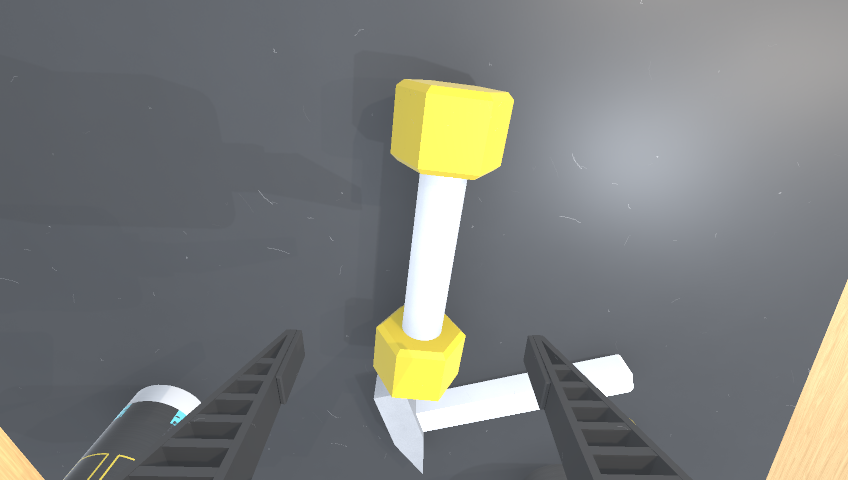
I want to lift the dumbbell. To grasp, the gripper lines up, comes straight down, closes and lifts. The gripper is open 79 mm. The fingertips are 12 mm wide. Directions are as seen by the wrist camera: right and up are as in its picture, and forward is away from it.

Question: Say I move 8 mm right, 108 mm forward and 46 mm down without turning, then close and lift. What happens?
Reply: It slips out of the fingers as they lift.

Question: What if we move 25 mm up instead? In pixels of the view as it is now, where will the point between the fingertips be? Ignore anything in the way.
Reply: [415, 274]

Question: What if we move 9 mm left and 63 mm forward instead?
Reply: [400, 312]
